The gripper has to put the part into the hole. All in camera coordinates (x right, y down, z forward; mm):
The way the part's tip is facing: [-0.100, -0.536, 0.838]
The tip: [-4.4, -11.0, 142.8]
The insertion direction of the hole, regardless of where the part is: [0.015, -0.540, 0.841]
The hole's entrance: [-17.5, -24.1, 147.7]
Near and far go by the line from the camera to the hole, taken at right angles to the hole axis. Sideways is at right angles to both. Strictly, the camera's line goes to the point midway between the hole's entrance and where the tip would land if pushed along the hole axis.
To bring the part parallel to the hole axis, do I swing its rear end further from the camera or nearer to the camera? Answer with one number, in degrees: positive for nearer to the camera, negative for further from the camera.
-1
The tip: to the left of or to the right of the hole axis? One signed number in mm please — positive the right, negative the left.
+15
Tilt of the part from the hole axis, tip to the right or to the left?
left
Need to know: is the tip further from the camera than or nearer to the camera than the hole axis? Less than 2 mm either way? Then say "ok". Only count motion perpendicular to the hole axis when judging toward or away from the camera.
further
